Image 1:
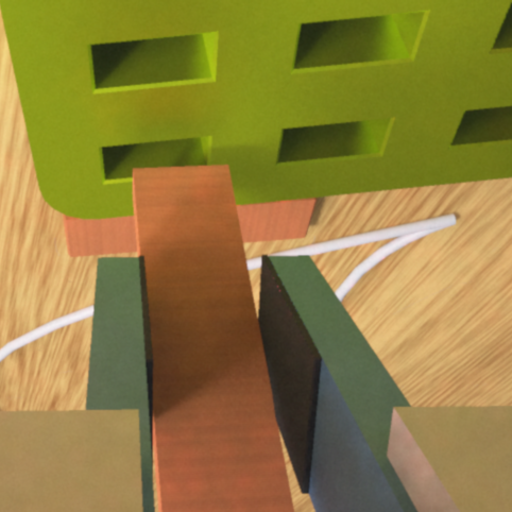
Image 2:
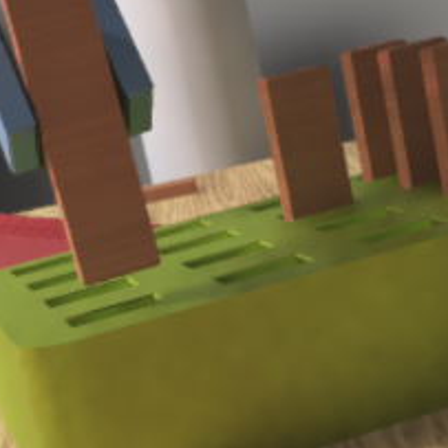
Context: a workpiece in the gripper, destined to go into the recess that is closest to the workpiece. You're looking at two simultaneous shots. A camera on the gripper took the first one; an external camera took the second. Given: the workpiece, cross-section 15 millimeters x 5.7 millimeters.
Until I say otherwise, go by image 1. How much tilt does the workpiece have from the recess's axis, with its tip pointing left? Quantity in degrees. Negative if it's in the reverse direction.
-1
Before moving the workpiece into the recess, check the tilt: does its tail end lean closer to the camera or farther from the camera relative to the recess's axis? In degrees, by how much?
closer, 3°
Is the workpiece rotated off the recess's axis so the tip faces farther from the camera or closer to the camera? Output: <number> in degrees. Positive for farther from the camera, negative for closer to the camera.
3
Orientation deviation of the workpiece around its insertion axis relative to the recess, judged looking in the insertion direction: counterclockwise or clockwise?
clockwise
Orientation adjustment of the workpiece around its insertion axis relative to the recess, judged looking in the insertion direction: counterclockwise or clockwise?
counterclockwise
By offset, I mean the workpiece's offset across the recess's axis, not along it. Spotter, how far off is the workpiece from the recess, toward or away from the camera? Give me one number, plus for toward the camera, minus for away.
+1.7 mm
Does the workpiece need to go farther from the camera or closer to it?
Farther from the camera, by 1.7 mm.
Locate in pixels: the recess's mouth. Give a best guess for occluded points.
(155, 160)
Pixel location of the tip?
(179, 176)
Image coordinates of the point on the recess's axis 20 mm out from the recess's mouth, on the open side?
(170, 258)
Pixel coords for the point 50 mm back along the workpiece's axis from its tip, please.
(219, 472)
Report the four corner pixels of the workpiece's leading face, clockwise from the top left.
(136, 168), (223, 165), (220, 184), (136, 187)
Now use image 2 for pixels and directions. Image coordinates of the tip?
(121, 274)
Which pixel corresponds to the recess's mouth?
(114, 310)
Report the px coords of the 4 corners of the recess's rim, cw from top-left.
(65, 318), (152, 294), (164, 301), (74, 326)
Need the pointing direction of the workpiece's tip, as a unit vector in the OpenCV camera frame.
[0.26, 0.95, 0.17]
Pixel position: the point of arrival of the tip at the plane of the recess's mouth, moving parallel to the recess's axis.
(127, 303)
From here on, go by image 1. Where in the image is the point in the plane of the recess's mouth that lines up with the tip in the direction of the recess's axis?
(174, 150)
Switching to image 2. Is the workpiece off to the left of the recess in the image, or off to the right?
It's off to the right.
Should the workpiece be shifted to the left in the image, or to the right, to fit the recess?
It should be shifted to the left.
